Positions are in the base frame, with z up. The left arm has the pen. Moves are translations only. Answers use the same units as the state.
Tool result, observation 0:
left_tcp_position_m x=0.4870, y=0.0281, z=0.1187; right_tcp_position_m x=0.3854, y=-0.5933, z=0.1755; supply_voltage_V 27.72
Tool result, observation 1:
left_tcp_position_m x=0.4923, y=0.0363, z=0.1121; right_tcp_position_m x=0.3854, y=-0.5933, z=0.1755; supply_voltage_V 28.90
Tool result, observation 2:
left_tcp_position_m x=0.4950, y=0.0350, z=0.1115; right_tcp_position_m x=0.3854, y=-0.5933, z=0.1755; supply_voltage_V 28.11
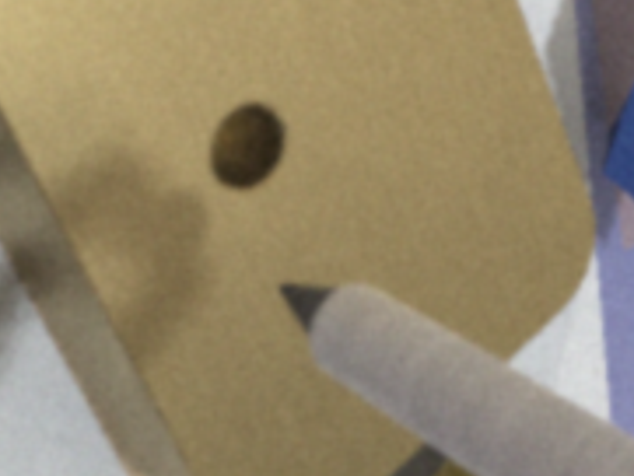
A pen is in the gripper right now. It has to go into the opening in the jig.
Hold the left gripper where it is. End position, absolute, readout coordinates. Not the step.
x=0.4950, y=0.0350, z=0.1115
